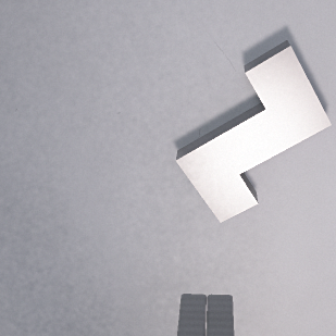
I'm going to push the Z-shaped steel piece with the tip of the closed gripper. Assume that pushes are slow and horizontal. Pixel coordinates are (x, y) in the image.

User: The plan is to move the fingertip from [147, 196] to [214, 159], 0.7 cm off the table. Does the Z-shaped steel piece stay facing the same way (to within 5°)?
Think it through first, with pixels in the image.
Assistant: In the image, it goes mostly right.
The center of mass is at [251, 138].
The push's line passes through the center of mass.
Pushing right, through the center of mass, slides it with almost no turn.
Answer: Yes.
